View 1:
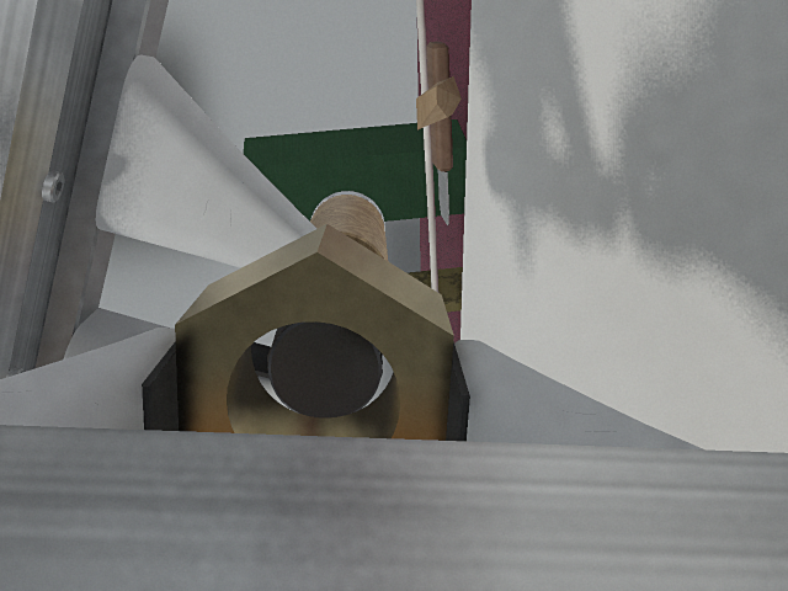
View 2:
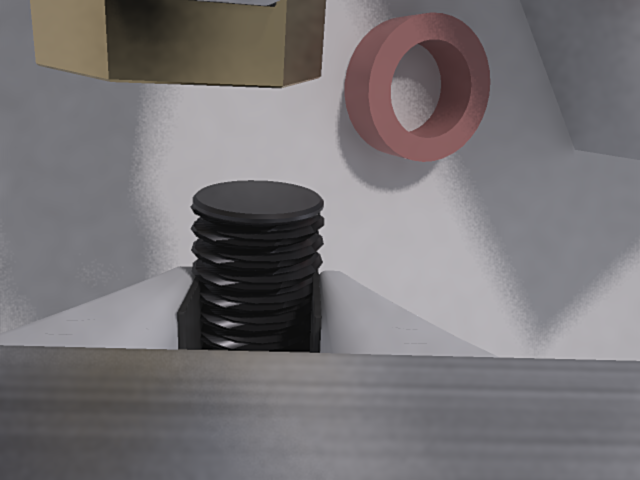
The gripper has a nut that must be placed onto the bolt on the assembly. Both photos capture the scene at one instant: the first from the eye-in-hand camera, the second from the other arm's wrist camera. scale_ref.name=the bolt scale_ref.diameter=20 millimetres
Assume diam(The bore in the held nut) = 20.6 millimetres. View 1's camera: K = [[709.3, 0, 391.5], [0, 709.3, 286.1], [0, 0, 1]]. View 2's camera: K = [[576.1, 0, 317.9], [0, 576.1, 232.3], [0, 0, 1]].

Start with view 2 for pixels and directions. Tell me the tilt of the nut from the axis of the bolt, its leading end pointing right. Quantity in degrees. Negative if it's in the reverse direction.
-1
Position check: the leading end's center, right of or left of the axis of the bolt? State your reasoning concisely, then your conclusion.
Leading end at (188, 72), bolt at (259, 195)
Gap along the axis ≈ 17.0 mm
Pushed straight on, it lands at (190, 195)
Its miss has a component of 68.5 px left
Scale that way ≈ 6.99 px/mm
Offset = 68.5 / 6.99 = 9.8 mm
Answer: Left
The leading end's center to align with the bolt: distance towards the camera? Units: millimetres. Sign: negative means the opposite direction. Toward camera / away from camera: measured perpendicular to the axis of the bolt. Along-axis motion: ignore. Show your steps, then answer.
View 2: leading end at (188, 72), bolt at (259, 195)
View 1: leading end at (324, 351), bolt at (324, 370)
Let g be the gap along the axis, d the offset away from view 2's camera, and s the offset to the right in view 2
s ≈ -9.8 mm
In view 2 it looks 16.1 mm out along the axis: 0.96 g + 0.27 d + 0.02 s = 16.1
In view 1 it looks -0.5 mm across the axis (right is positive): 1.0 d - 0.01 s = -0.5
Solving: g = 17.1 mm, d = -0.6 mm
Answer: -0.6
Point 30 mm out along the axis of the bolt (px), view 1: (310, 459)
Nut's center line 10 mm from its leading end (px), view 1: (318, 380)
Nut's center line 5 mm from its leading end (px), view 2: (188, 33)
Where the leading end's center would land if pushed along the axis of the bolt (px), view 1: (330, 315)
